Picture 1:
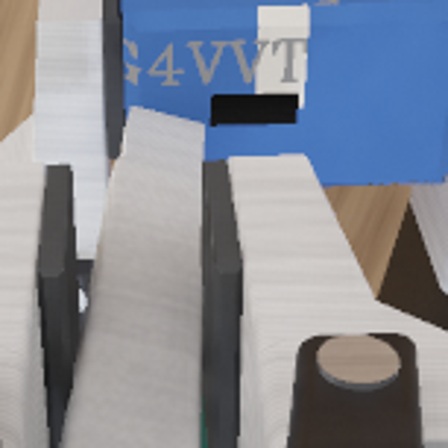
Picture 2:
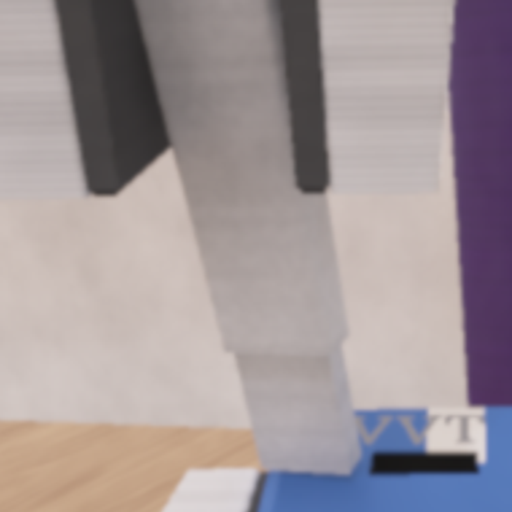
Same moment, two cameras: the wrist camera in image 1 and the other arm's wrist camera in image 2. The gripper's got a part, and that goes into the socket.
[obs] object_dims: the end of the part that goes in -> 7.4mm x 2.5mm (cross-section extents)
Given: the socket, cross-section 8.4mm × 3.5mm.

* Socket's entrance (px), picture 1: [254, 109]
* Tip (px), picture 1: [165, 124]
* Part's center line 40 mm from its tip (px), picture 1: [132, 420]
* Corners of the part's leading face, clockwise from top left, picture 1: [131, 104], [205, 123], [198, 144], [125, 125]
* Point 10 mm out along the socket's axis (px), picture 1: [263, 168]
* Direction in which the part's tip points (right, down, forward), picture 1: [0.12, -0.59, 0.80]
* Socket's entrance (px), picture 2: [424, 462]
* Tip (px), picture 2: [311, 463]
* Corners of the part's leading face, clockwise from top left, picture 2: [274, 453], [362, 458], [351, 474], [261, 469]
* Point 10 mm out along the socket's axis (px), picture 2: [420, 344]
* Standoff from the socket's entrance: 0.6 mm
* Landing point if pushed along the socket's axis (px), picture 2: [312, 471]
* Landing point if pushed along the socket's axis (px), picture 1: [164, 121]
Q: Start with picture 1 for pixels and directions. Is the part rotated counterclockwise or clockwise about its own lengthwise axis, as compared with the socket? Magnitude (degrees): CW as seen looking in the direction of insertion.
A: Clockwise, 16 degrees
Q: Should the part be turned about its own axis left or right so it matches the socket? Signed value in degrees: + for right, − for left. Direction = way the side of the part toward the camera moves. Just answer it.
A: -16
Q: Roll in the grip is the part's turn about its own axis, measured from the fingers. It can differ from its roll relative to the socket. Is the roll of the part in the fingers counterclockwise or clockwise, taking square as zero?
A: Clockwise
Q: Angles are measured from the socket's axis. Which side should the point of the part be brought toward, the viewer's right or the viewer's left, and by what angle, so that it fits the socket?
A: The viewer's left, 5°
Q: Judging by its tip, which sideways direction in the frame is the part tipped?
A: Right
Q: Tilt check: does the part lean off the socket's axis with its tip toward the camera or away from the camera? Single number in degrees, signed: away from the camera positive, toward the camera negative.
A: 1
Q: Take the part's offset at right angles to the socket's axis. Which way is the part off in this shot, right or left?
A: It's off to the left.
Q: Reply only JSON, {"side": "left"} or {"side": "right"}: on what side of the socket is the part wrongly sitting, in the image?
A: {"side": "left"}
